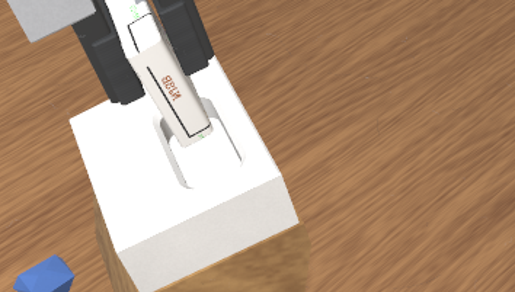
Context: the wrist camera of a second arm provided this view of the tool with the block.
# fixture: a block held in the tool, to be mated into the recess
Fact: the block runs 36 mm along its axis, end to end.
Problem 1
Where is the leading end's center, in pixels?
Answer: (185, 109)
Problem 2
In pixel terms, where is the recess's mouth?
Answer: (197, 136)
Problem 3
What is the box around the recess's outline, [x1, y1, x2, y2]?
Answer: [154, 88, 244, 189]
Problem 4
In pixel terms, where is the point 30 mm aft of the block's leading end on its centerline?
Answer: (141, 34)
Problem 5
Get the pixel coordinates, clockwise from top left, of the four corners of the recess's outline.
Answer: (154, 113), (205, 88), (244, 162), (188, 189)
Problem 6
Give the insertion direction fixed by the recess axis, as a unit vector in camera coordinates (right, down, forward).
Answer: [0.35, 0.56, 0.75]
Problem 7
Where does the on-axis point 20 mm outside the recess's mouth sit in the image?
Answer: (176, 89)
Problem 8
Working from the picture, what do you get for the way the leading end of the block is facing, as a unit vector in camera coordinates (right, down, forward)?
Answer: [0.44, 0.53, 0.72]
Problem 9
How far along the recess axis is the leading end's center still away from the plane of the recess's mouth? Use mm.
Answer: 15 mm
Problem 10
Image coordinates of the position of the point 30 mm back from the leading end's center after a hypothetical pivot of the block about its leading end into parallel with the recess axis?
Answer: (150, 30)
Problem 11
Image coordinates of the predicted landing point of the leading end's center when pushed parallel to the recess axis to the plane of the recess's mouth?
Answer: (200, 143)
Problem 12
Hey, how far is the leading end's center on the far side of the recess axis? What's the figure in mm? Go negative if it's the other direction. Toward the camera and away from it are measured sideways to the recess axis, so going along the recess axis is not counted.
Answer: -4
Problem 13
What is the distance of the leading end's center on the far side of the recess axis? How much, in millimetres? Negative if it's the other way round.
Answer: -4
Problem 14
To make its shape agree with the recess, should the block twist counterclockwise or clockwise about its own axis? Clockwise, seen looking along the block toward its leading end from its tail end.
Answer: counterclockwise
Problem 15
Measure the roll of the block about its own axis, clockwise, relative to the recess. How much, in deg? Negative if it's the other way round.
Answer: 2.0
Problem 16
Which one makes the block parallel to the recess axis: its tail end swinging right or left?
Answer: right
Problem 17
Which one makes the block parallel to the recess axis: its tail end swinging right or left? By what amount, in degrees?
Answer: right, 5.4°
